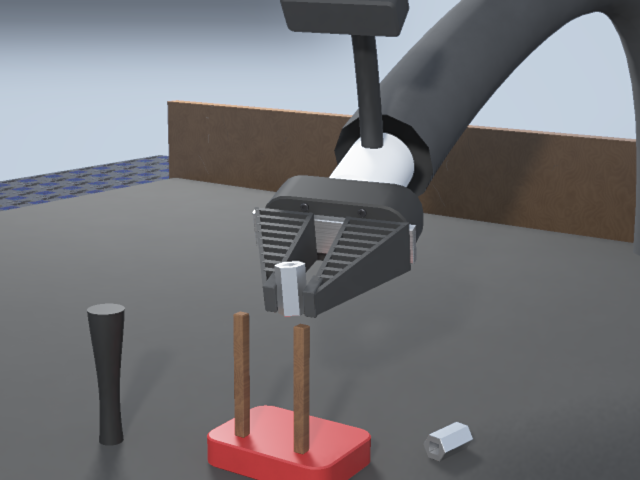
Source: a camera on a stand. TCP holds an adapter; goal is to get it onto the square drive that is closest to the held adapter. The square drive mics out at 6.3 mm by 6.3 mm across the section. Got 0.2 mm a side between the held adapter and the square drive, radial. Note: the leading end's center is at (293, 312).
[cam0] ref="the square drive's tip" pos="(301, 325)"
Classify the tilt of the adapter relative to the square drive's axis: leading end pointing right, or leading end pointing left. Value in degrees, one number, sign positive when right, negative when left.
5
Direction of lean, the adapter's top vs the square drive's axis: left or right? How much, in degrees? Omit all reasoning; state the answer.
5 degrees left
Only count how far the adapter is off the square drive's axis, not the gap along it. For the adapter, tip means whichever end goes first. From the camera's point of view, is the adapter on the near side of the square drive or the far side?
The far side.
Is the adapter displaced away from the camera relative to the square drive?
Yes
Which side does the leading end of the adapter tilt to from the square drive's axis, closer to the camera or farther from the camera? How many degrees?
3 degrees closer
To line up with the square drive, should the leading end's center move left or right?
right
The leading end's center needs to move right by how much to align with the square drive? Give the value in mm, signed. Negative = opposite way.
4.3
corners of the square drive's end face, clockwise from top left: (294, 326), (300, 323), (308, 325), (303, 328)
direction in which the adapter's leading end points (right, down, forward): [0.07, 0.98, 0.18]
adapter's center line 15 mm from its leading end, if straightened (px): (293, 284)
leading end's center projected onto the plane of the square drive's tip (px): (293, 323)
